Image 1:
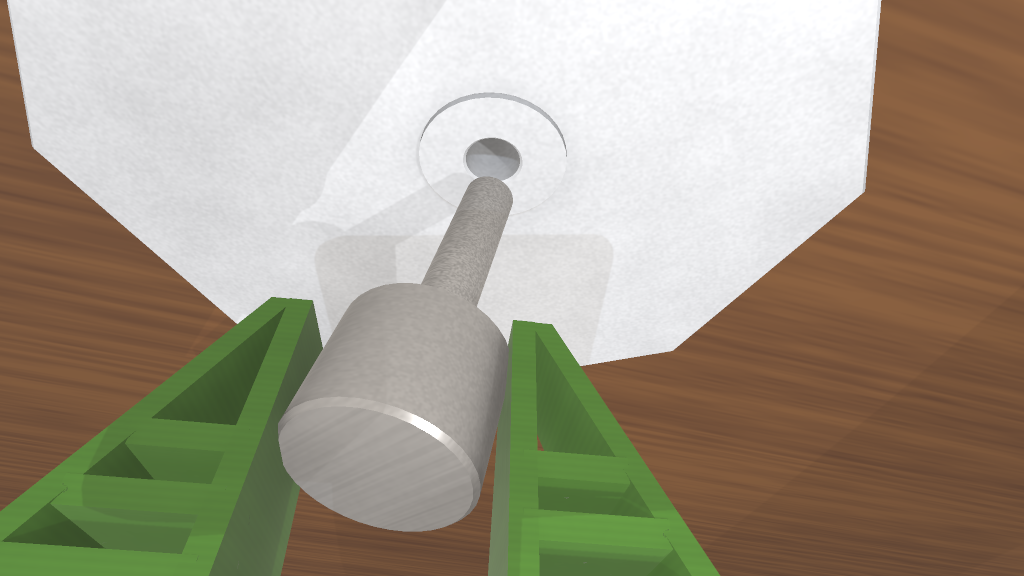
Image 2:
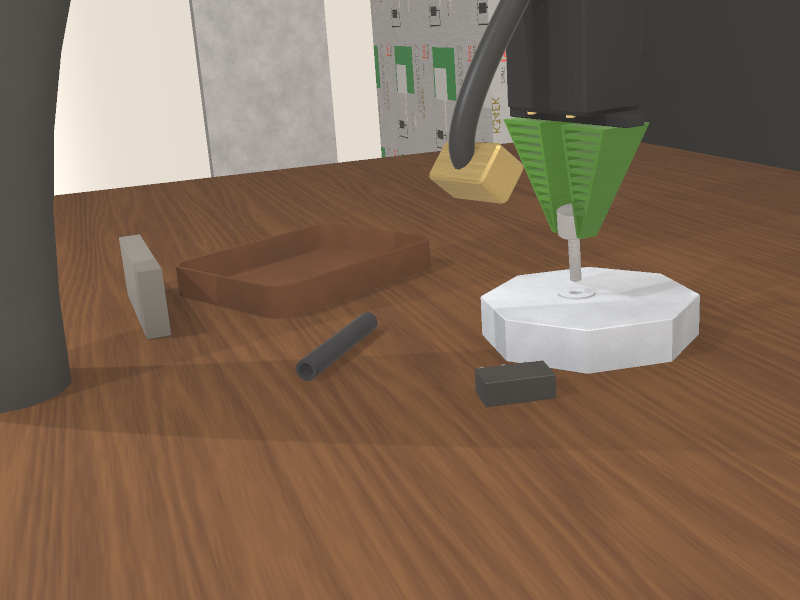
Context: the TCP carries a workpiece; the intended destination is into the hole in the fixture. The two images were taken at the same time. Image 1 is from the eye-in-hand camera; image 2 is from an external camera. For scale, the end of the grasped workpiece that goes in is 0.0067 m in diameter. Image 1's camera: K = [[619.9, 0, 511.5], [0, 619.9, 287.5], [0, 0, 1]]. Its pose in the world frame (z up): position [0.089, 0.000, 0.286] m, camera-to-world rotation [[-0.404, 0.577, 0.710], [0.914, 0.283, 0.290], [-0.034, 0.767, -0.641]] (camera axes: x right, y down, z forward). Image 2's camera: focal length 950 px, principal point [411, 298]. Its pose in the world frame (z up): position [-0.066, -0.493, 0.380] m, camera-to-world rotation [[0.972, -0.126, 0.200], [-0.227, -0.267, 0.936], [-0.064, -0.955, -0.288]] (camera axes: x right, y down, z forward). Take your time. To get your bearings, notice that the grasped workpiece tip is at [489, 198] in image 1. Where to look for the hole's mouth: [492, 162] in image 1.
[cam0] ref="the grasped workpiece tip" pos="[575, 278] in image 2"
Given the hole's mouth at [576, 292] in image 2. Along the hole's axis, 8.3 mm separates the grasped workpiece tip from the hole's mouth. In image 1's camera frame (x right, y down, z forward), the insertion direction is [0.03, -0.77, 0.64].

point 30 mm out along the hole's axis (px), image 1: [479, 324]
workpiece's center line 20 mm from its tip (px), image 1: [453, 285]
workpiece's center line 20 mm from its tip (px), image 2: [574, 249]
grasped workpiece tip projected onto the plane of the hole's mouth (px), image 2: [576, 292]
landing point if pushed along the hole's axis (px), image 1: [492, 160]
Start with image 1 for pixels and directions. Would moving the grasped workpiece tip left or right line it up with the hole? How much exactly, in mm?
0.1 mm right
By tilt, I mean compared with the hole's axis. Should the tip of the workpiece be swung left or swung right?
It should be swung left.
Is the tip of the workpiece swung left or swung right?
It's swung right.
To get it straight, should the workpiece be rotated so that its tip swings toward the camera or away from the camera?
Toward the camera
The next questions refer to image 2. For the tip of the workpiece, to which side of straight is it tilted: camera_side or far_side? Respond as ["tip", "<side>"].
["tip", "far_side"]
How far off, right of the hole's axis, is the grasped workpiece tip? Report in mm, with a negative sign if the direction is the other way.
-0.2
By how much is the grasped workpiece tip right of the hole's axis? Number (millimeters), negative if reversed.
-0.2
